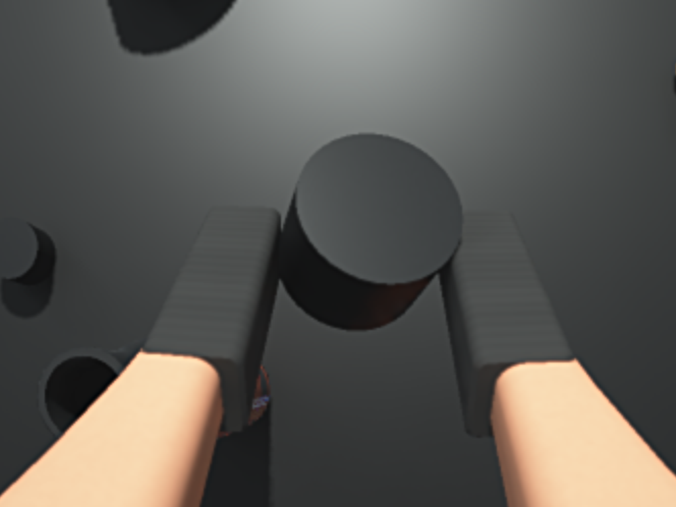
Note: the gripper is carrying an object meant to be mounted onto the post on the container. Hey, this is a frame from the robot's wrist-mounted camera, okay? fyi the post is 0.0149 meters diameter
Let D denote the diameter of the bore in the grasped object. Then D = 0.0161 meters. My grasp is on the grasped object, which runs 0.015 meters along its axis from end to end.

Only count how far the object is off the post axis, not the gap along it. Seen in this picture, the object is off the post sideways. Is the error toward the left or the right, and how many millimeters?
Toward the right, 36.3 mm
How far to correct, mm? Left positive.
36.3 mm
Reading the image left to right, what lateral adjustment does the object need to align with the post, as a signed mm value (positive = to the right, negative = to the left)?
-36.3 mm
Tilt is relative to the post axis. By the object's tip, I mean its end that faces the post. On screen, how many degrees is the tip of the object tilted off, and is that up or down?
16.2°, down
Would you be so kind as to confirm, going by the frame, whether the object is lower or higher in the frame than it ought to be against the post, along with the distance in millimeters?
Higher, 19.8 mm
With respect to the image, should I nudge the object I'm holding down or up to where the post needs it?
down
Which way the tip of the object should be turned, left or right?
It should be turned to the right.
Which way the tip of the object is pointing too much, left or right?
It points too much to the left.
